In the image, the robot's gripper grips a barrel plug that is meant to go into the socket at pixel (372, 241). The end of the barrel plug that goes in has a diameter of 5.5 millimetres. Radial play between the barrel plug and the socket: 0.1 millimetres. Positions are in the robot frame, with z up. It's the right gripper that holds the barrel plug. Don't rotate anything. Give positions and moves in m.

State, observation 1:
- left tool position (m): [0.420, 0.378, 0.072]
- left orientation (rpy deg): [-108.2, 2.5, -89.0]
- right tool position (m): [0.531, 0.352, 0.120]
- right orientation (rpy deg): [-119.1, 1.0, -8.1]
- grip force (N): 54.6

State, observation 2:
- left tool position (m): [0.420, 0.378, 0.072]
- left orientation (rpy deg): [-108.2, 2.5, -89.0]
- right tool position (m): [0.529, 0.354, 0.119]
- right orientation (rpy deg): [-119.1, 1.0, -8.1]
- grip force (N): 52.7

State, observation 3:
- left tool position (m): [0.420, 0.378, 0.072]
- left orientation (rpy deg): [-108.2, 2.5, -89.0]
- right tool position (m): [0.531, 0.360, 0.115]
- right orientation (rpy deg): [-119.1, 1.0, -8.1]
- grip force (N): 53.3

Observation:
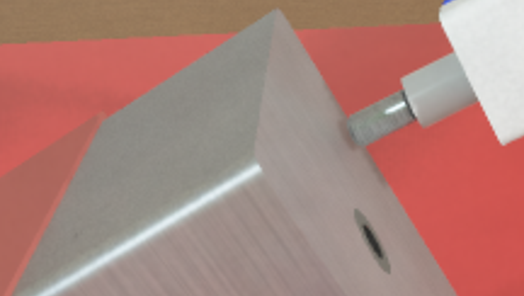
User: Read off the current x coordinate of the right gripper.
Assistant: 0.531
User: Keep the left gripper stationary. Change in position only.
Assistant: [0.000, 0.000, 0.000]
